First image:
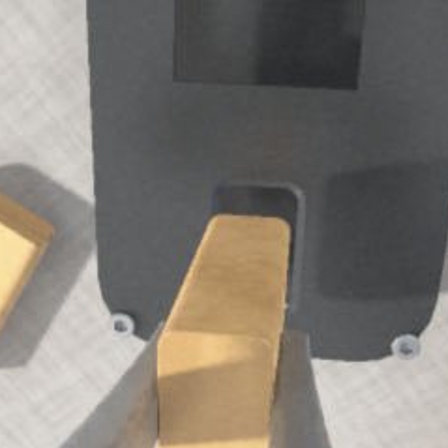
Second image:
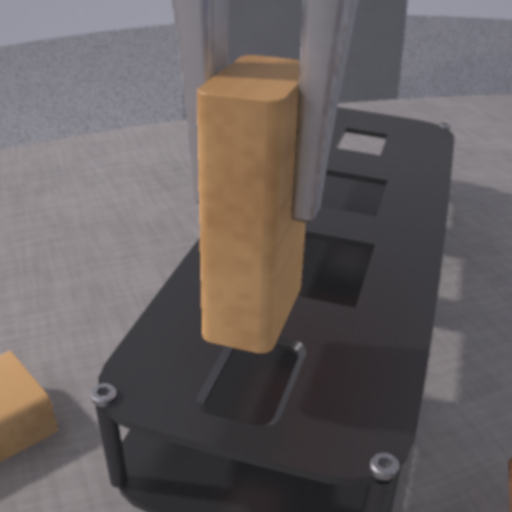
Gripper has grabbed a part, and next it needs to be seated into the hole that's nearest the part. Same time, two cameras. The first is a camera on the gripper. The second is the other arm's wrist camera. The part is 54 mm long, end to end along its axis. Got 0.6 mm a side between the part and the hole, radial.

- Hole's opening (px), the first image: (256, 253)
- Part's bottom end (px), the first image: (246, 284)
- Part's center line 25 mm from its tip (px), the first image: (234, 337)
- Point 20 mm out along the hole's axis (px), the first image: (248, 286)
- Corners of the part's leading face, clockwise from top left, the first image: (209, 213), (290, 218), (281, 350), (206, 344)
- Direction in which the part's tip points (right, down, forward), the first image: [0.10, -0.43, 0.90]
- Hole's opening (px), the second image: (253, 374)
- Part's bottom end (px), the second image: (253, 310)
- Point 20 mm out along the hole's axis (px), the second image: (256, 307)
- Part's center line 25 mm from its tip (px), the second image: (257, 211)
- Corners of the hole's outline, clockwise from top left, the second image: (239, 331), (302, 345), (269, 424), (199, 406)
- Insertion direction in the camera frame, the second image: [0.00, 0.79, 0.62]
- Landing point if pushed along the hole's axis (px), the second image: (251, 373)
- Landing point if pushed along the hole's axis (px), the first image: (253, 252)
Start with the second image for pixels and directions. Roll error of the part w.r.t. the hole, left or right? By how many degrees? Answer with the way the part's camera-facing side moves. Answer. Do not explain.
0°
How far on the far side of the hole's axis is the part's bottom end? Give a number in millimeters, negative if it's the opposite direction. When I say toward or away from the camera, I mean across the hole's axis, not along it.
0.2
